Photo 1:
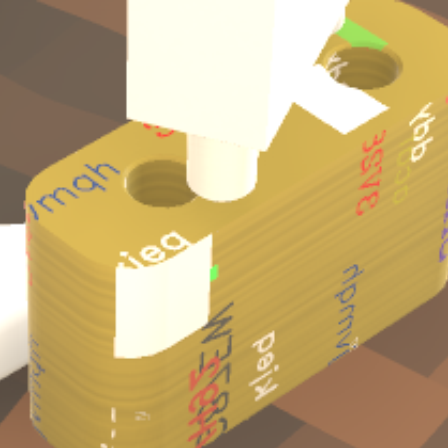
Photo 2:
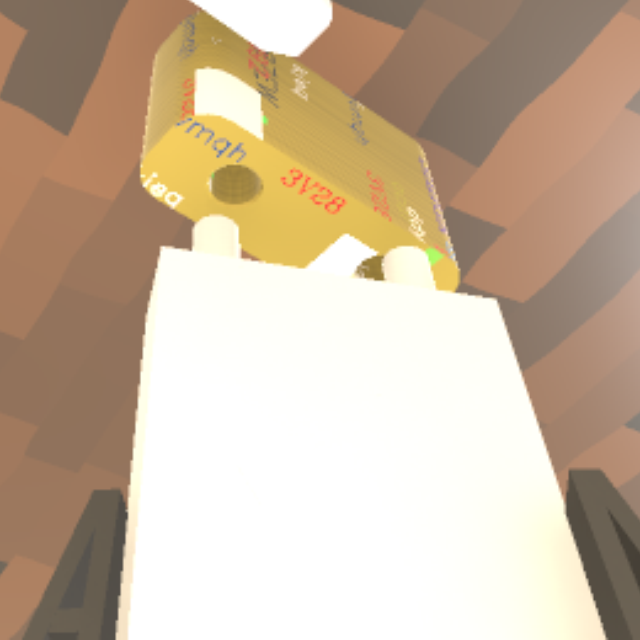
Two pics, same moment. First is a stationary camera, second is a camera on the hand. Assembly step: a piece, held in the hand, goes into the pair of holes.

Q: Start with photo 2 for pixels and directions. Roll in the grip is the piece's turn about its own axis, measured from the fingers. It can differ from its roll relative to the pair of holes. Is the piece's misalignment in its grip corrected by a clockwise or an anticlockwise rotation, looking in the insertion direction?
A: Anticlockwise
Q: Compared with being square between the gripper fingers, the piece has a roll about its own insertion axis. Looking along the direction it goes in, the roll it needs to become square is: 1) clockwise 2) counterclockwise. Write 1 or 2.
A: 2
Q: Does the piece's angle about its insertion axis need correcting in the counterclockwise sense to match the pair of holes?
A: No.
